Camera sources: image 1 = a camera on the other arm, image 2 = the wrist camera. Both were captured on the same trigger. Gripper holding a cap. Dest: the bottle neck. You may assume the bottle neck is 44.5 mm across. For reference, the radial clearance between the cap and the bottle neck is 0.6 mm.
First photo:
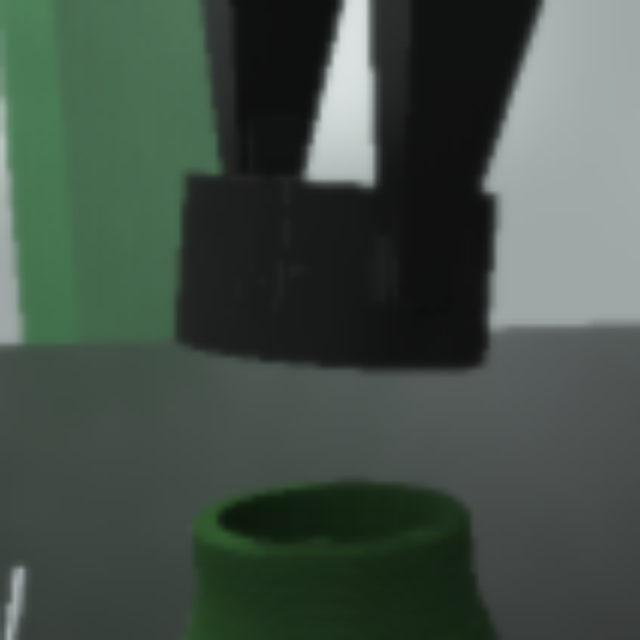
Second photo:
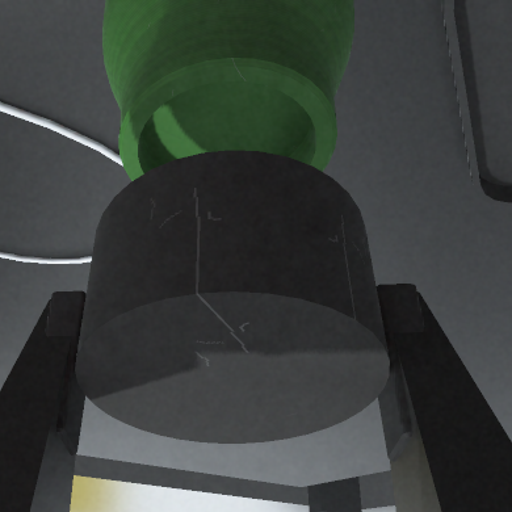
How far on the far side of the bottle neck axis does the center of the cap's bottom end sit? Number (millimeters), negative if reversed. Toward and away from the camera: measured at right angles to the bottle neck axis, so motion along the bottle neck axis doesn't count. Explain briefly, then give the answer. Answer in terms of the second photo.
The second photo: leading end at [225, 258], bottle neck at [225, 154]
The first photo: leading end at [327, 350], bottle neck at [329, 512]
Let g be the gap along the axis, d the offset away from the second photo's camera, and s the offset to the right in the second photo
s ≈ 0.0 mm
In the second photo it looks 18.3 mm out along the axis: 0.74 g + 0.67 d = 18.3
In the first photo it looks 25.6 mm out along the axis: 0.97 g - 0.1 d - 0.23 s = 25.6
Solving: g = 26.2 mm, d = -1.6 mm
Final answer: -1.6
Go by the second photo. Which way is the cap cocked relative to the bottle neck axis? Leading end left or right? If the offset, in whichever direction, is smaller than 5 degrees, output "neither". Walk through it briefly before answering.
Leading end at [225, 258]
20 mm back along its center line: [226, 349]
If it were straight, that would be at [226, 357]
The difference has a component of 0.1 px right
At about 5.9 px/mm, that's 0.1 / 5.9 = 0.0 mm
Its back end leans asin(0.0 / 20) = 0° that way
Final answer: neither
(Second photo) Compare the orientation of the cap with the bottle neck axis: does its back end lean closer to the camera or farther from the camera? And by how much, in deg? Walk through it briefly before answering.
If it were straight, the cap would be seen about 58° from end-on
It's seen about 49° from end-on
Its back end leans 58 - 49 = 9° closer to the camera, so its leading end points farther from the camera
Final answer: closer, 9 degrees
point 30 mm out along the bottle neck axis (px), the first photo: [316, 328]
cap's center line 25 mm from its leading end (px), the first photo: [339, 194]
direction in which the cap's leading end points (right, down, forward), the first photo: [-0.06, 1.00, 0.06]
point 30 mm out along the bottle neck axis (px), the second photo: [225, 280]
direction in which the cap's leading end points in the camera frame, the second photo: [0.07, -0.86, 0.51]
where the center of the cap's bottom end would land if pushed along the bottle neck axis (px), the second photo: [225, 149]
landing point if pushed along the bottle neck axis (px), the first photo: [338, 511]
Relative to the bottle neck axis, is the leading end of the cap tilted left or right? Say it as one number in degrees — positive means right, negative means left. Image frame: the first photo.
-8
